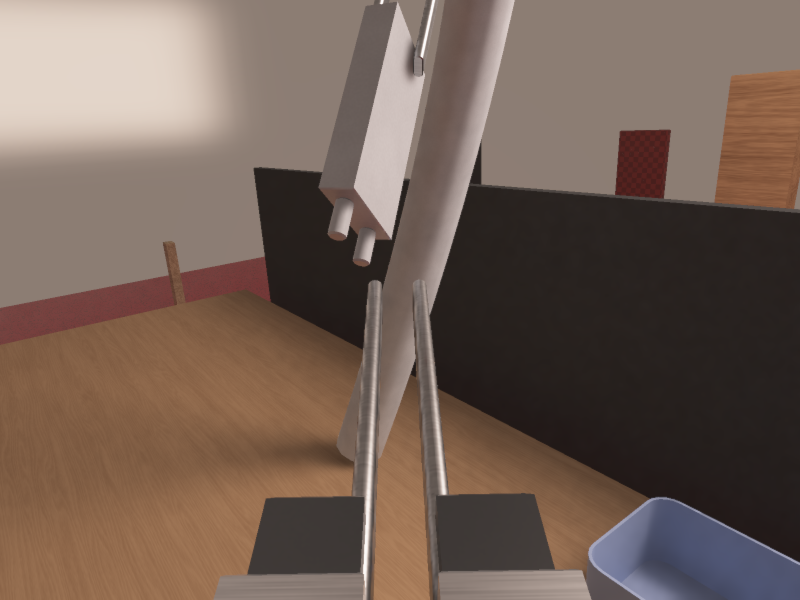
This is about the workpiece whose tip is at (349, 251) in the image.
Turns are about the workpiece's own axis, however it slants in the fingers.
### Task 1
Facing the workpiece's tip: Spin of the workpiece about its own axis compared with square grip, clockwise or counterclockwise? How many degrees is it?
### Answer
17° counterclockwise

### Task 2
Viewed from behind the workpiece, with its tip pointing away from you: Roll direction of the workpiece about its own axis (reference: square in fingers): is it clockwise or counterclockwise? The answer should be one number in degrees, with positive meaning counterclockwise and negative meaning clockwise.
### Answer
-17
